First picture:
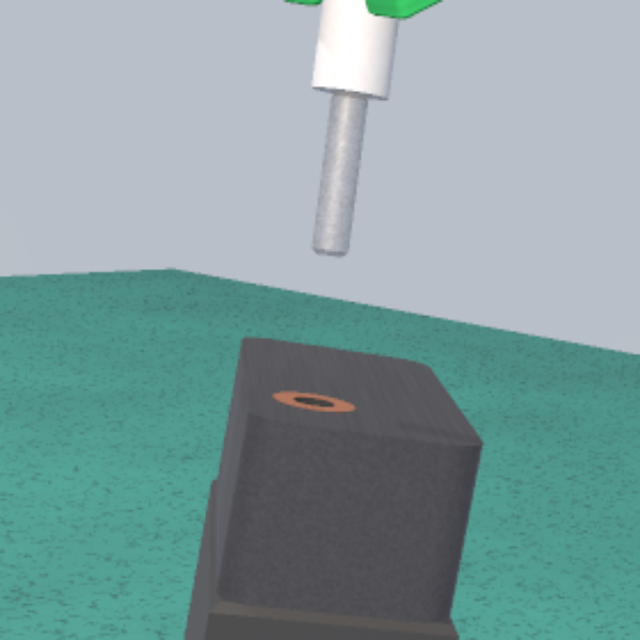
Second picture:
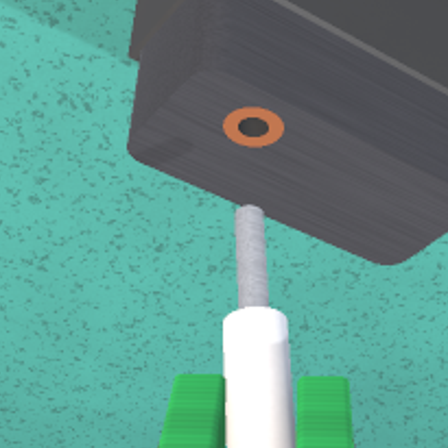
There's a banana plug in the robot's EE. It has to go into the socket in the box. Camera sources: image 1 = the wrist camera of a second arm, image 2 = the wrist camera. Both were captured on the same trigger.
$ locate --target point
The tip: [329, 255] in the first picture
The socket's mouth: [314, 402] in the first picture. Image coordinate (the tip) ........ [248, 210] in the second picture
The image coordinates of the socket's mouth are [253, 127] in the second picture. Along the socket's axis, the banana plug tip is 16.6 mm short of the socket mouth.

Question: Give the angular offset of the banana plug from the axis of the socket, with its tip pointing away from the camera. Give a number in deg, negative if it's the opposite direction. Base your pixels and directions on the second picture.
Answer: -1
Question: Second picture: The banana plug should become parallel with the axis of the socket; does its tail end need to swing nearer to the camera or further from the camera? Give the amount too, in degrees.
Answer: 1° nearer
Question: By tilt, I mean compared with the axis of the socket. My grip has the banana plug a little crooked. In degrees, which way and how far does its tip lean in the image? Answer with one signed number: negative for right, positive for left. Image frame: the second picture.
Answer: 5°
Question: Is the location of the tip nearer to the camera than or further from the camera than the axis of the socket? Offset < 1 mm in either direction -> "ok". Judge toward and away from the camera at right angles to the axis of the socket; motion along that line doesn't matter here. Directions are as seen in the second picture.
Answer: Nearer
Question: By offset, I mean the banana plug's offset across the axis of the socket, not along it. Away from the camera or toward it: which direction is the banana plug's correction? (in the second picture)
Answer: Away from the camera.
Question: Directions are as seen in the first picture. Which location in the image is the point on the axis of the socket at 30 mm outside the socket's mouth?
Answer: [361, 137]
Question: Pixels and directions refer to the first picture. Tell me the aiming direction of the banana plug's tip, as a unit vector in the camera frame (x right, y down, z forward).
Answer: [-0.13, 0.99, 0.01]
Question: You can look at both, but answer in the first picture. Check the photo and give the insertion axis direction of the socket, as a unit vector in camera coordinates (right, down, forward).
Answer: [-0.19, 0.98, 0.08]
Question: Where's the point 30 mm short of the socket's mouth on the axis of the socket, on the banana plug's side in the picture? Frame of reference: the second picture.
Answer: [243, 298]
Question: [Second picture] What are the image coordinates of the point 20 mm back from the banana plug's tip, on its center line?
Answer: [255, 336]
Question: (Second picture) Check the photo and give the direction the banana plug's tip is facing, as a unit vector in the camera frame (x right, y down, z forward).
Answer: [-0.08, -0.80, 0.59]
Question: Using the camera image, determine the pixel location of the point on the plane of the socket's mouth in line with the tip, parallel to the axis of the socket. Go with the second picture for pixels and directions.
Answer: [253, 120]
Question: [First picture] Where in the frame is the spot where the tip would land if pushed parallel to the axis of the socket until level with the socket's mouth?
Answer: [303, 402]
